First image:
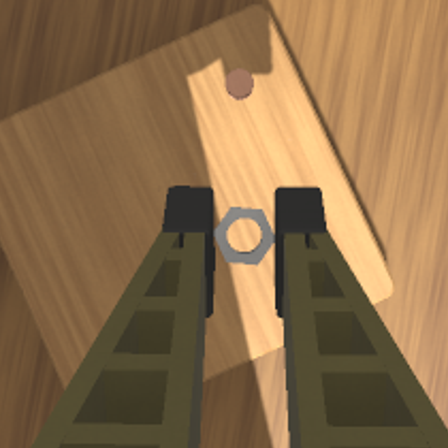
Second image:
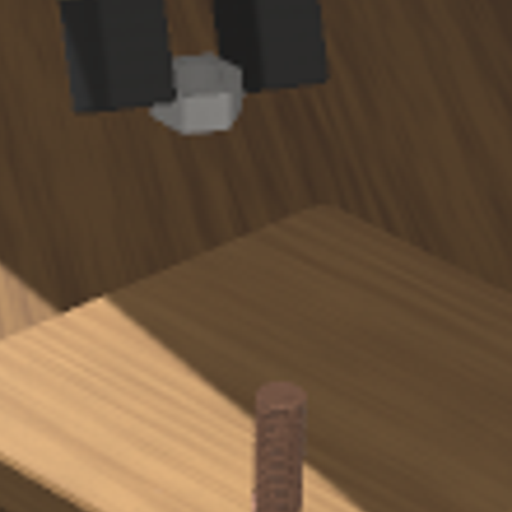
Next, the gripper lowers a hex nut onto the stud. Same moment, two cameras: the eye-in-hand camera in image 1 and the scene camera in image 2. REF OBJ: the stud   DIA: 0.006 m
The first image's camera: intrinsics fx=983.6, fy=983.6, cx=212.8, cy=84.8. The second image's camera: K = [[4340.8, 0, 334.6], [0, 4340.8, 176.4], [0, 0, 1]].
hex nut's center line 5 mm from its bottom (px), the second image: (197, 76)
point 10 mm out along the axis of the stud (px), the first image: (239, 79)
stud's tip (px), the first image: (239, 82)
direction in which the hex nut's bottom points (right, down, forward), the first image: [0.01, 0.11, 0.99]
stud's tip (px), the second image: (280, 393)
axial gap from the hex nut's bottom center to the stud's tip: 22 mm
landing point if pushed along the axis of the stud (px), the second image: (193, 280)
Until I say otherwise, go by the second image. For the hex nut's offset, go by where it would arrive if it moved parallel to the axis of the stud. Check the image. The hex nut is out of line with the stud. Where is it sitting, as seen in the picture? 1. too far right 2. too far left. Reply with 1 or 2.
2
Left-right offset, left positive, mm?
11 mm
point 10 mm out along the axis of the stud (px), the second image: (283, 317)
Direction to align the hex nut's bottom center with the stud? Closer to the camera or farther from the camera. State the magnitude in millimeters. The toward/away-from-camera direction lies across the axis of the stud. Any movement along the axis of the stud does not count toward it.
27 mm closer
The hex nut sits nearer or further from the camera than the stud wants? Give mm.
Further, 27 mm.
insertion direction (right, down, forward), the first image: [0.03, 0.05, 1.00]
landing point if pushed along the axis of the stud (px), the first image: (244, 223)
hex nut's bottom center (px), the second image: (197, 113)
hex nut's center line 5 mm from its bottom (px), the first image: (244, 236)
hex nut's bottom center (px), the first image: (244, 234)
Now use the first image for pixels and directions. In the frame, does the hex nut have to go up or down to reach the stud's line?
It has to go up in the frame.
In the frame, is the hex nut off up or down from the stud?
down
